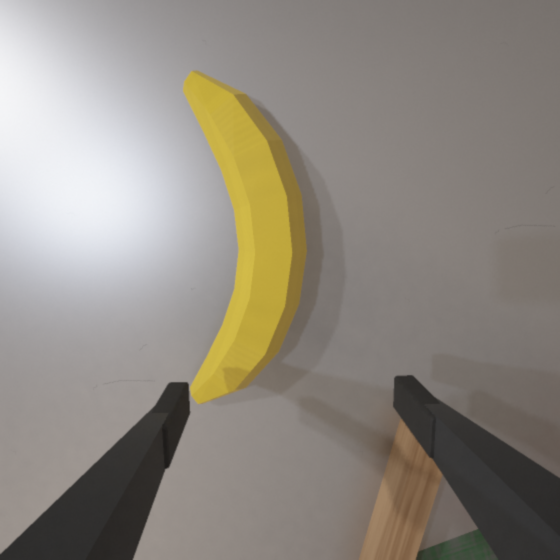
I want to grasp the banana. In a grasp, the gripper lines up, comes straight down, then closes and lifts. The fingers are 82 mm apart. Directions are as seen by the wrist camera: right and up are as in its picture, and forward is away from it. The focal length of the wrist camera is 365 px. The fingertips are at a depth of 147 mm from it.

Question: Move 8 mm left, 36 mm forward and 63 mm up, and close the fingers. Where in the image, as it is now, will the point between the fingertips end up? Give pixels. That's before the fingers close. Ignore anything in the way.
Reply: (274, 247)

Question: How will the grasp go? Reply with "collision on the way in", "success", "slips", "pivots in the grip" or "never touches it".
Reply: success
